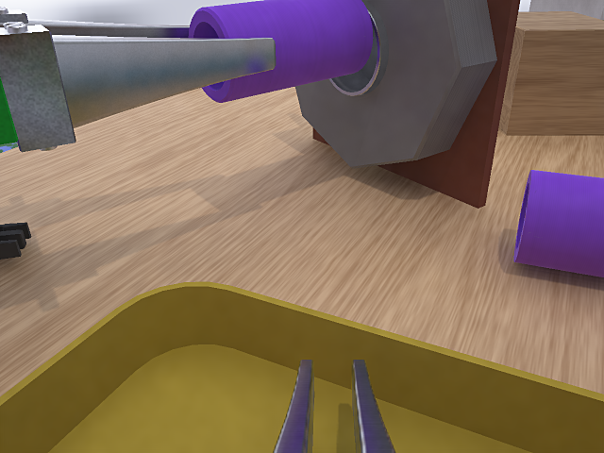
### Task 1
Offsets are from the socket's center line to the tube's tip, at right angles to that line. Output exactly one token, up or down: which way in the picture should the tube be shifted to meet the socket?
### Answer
down

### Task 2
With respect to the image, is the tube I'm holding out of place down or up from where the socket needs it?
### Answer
up

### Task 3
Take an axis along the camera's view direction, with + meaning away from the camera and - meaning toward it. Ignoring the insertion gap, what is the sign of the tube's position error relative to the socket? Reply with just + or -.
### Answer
-

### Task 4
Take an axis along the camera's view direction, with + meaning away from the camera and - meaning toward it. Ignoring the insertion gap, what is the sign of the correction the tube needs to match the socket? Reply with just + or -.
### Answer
+

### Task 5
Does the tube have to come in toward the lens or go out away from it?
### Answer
out

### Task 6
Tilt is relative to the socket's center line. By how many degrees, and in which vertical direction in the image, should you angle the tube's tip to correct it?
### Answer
1.5° down

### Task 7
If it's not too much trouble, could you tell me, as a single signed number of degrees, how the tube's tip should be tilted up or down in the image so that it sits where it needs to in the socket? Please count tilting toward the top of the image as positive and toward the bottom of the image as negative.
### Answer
-1.5°
